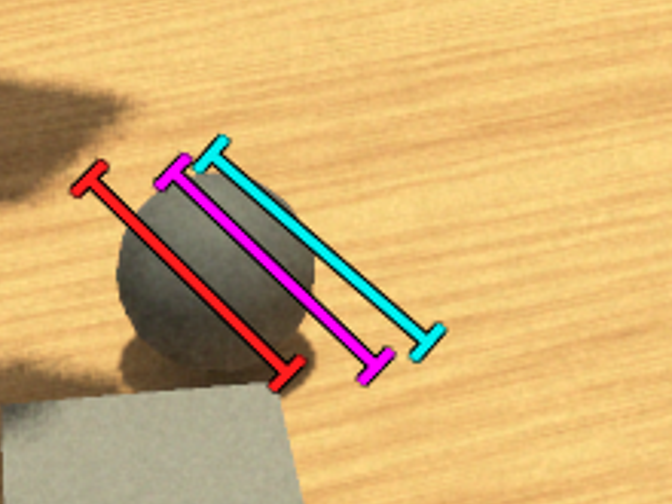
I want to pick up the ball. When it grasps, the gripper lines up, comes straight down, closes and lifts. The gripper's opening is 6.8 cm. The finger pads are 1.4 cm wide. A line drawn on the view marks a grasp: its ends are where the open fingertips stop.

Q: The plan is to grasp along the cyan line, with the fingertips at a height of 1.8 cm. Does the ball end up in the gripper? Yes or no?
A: No
